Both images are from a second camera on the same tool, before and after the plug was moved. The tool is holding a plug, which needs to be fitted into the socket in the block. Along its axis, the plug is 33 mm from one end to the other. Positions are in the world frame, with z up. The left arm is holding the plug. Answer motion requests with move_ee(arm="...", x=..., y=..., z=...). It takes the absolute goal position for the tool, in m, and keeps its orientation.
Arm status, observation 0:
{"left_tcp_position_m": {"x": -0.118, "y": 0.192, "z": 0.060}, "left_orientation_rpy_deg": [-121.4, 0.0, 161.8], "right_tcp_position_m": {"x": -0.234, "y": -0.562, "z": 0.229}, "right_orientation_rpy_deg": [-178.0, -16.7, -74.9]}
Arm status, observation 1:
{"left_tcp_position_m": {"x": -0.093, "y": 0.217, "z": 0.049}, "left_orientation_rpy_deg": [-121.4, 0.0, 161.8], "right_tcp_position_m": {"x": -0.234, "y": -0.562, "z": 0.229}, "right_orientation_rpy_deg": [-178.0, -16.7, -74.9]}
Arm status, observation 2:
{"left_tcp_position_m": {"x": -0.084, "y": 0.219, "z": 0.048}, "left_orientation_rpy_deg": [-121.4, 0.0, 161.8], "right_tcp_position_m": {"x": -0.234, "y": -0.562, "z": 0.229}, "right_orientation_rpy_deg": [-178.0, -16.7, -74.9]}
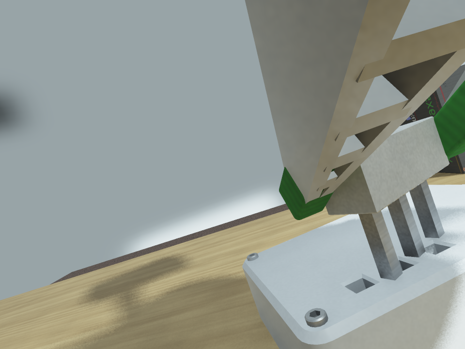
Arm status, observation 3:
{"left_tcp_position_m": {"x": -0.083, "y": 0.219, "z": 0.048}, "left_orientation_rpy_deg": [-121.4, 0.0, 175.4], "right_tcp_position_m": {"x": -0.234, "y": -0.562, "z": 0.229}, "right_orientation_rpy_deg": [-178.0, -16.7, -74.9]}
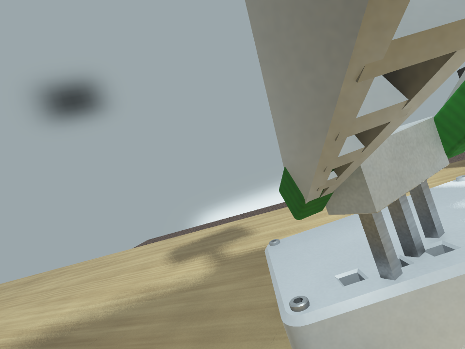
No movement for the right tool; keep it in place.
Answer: move_ee(arm="right", x=-0.234, y=-0.562, z=0.229)

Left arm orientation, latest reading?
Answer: [-121.4, 0.0, 175.4]
